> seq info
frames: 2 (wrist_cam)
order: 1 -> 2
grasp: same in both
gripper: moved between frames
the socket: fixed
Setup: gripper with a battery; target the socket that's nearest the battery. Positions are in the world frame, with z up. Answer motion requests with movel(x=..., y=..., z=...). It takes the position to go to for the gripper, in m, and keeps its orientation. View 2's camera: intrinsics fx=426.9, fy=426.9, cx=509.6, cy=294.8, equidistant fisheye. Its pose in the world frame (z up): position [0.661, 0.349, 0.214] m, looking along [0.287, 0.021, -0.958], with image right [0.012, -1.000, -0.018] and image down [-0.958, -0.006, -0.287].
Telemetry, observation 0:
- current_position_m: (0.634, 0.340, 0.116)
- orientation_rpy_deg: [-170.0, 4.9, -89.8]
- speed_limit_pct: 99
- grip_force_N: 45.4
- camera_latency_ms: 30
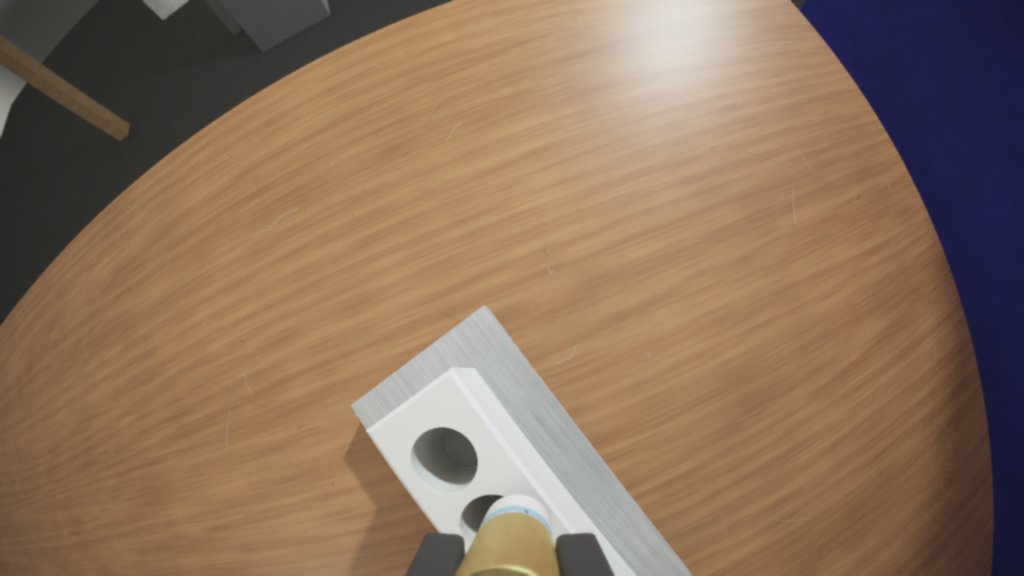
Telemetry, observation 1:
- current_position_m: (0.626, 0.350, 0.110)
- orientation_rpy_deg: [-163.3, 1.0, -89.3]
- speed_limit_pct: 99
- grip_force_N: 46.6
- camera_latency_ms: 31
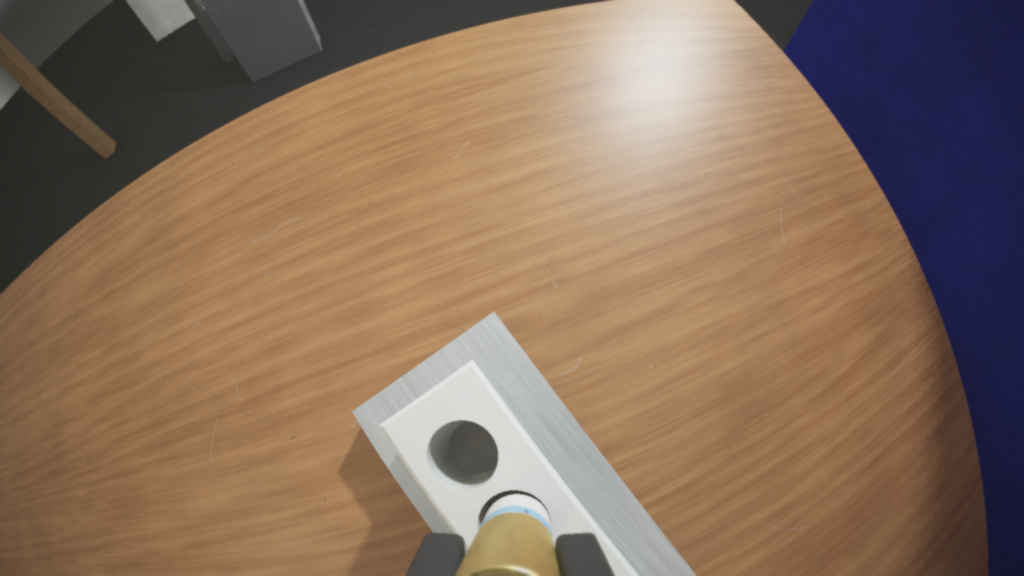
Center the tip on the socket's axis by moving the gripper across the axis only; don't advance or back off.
movel(x=0.626, y=0.351, z=0.110)

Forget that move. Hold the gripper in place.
movel(x=0.626, y=0.350, z=0.110)
